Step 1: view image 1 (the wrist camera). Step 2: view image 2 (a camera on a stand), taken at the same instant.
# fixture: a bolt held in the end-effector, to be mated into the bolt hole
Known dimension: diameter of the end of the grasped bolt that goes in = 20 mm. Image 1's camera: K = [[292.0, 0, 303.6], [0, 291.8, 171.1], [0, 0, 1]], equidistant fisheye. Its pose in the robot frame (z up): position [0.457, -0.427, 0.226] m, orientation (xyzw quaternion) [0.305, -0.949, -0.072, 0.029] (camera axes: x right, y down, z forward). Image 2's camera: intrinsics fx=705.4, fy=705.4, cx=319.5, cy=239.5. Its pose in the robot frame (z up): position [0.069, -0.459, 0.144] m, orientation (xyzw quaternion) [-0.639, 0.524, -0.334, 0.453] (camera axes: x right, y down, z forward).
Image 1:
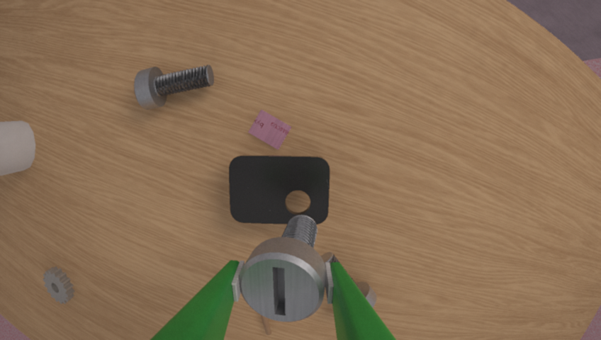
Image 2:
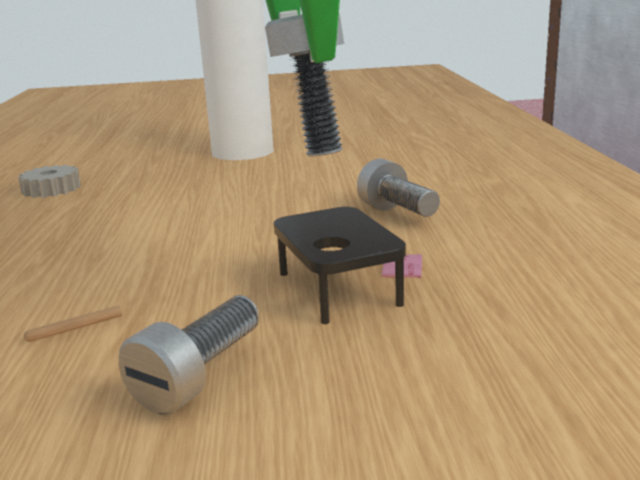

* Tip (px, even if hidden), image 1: (302, 228)
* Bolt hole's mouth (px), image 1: (297, 202)
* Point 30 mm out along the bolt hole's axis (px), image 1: (297, 213)
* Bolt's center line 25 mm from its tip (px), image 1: (295, 246)
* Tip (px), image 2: (324, 152)
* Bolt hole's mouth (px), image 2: (331, 243)
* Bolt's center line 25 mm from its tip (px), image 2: (316, 104)
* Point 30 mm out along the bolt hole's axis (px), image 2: (329, 192)
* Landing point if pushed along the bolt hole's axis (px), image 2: (329, 246)
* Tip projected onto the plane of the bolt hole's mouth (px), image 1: (301, 206)
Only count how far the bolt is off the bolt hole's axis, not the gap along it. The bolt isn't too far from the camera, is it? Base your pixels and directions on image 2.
No, it isn't.
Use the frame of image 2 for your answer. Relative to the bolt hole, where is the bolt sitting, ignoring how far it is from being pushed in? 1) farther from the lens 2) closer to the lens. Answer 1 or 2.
2
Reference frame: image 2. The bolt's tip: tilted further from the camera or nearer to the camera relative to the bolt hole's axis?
Nearer
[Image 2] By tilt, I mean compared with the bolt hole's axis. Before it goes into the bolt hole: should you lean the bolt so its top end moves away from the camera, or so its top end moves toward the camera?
toward
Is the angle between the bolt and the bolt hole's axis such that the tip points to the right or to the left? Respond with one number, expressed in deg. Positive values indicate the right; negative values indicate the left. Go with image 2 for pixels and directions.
7.0
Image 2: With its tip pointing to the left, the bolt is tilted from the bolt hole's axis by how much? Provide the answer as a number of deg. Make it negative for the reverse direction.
-7.0
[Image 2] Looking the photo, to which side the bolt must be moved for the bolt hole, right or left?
Right
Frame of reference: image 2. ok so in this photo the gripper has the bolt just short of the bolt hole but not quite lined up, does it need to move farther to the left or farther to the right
farther to the right
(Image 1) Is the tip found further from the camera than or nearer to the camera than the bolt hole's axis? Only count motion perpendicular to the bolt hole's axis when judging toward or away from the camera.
Further
